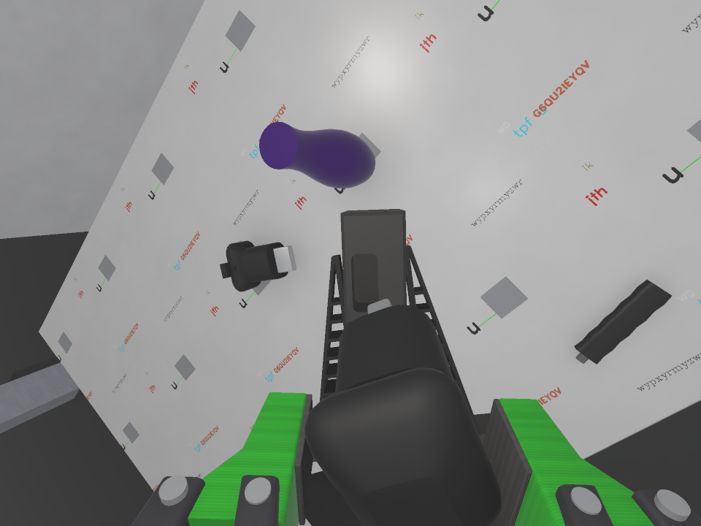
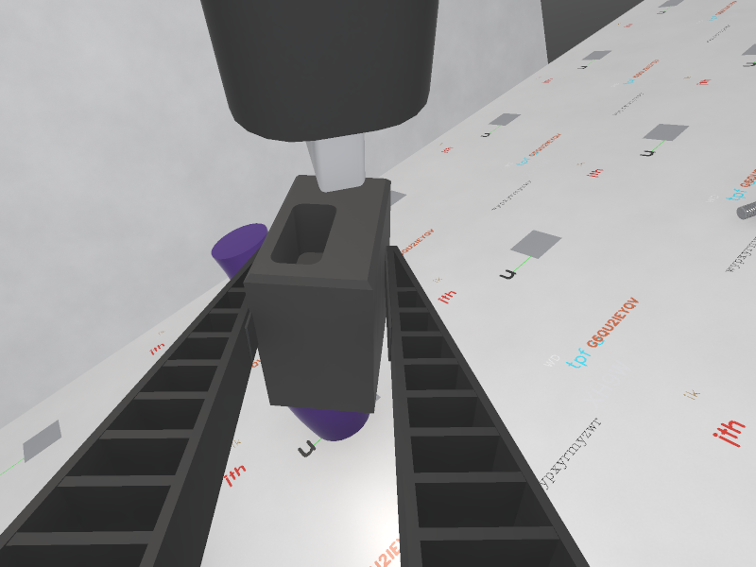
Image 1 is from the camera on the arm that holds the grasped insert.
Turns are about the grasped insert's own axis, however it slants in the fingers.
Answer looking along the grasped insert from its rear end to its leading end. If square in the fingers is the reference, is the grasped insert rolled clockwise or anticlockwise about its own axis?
anticlockwise

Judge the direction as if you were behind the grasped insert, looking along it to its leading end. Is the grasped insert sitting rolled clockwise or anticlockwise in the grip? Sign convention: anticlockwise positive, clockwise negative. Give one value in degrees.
24.5
